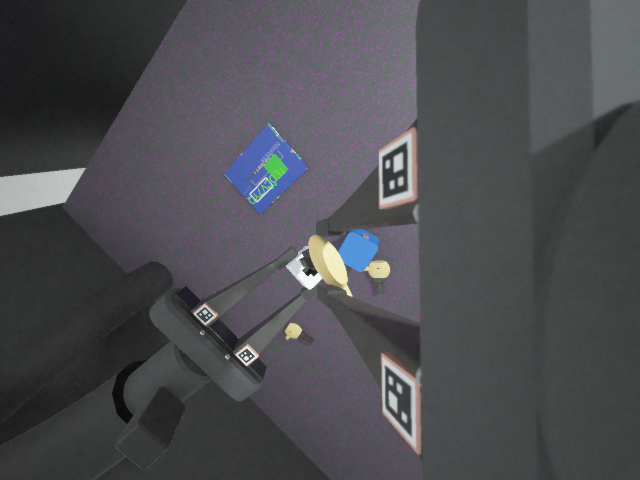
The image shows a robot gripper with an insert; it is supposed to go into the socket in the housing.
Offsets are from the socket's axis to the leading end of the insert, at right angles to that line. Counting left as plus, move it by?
-8.0 mm
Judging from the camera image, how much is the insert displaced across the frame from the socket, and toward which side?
8.0 mm toward the left
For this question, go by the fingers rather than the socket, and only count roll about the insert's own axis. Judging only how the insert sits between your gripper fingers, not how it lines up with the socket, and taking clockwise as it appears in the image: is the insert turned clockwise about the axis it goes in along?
No
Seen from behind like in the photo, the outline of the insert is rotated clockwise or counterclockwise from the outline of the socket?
clockwise
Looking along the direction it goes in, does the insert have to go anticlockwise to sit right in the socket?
Yes
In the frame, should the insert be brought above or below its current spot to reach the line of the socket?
Below
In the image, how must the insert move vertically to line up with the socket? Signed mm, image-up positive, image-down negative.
-9.2 mm
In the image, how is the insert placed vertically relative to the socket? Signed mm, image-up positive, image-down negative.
+9.2 mm
